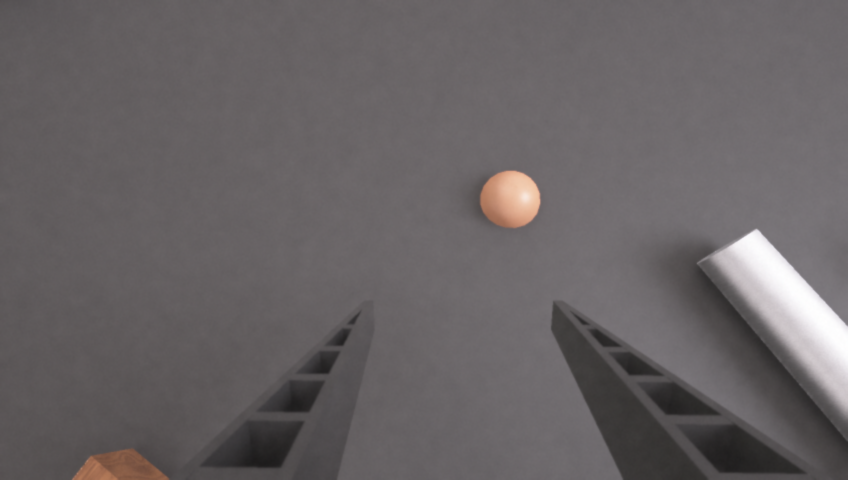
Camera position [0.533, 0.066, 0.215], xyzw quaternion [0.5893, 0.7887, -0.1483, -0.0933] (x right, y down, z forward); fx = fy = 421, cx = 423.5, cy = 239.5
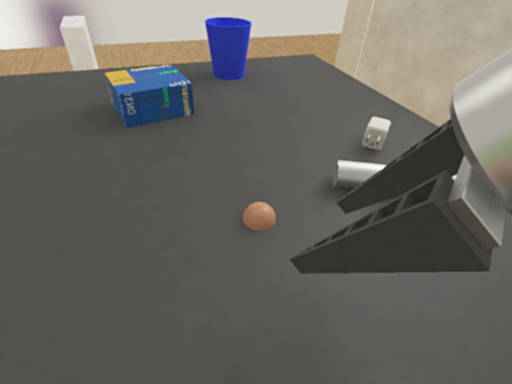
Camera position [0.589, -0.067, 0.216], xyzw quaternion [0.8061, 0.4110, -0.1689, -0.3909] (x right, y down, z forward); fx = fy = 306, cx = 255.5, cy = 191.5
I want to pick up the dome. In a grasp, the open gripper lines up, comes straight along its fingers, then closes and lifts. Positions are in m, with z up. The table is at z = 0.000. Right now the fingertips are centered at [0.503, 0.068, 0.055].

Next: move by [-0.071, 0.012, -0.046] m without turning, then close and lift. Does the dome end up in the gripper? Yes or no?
No

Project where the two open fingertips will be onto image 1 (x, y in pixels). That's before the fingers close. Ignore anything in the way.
[451, 208] and [578, 207]

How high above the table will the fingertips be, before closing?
0.010 m

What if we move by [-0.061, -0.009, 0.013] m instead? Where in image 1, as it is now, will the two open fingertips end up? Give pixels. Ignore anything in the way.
[399, 156] and [568, 154]

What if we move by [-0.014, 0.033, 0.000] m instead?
[467, 302] and [645, 302]

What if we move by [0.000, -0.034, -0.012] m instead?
[301, 297] and [463, 297]

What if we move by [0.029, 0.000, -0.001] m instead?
[348, 392] and [535, 393]

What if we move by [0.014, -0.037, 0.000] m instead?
[270, 323] and [447, 324]

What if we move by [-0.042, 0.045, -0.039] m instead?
[501, 272] and [641, 272]

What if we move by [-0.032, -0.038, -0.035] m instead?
[332, 244] and [468, 244]
